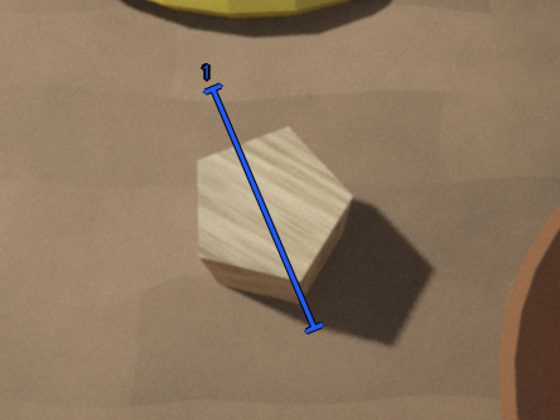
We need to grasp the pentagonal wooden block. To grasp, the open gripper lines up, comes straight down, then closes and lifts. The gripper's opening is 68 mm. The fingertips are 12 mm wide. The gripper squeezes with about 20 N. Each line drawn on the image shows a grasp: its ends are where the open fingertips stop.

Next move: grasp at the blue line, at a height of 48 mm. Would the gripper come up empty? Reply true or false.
true
